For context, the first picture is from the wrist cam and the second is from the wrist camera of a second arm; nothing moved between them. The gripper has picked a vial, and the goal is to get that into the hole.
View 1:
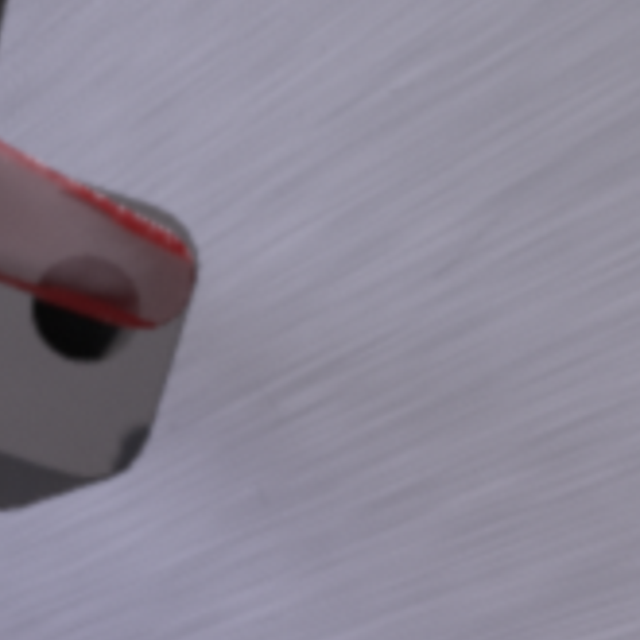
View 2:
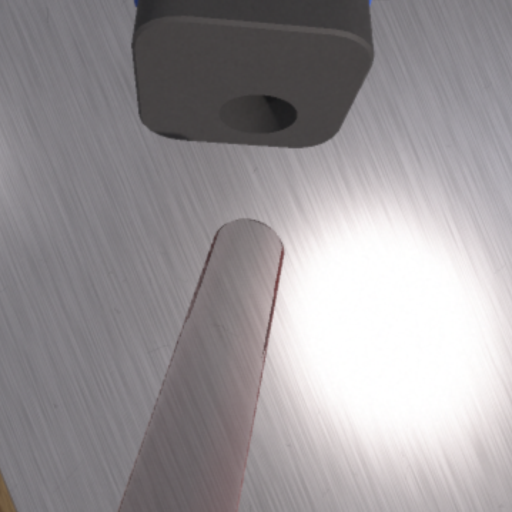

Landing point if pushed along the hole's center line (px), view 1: [94, 318]
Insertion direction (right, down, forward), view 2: [0.02, -0.87, 0.50]
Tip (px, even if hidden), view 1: [146, 280]
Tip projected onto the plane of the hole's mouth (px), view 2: [252, 118]
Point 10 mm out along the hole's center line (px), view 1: [106, 292]
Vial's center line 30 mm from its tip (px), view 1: [45, 235]
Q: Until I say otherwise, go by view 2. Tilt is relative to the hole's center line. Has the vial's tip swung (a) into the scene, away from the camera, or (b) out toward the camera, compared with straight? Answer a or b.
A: a
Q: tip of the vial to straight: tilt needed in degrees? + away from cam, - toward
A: -33°
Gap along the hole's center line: 22.7 mm
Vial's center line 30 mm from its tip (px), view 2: [203, 417]
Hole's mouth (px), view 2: [258, 115]
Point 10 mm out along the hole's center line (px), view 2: [256, 167]
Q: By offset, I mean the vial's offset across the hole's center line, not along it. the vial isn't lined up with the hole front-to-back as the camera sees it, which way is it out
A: back, away from the camera
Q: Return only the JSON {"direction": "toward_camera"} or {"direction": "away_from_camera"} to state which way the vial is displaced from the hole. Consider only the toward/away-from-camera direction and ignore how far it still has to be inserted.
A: {"direction": "away_from_camera"}
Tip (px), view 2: [249, 245]
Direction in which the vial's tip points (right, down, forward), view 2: [0.16, -0.45, 0.88]
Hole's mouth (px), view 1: [85, 309]
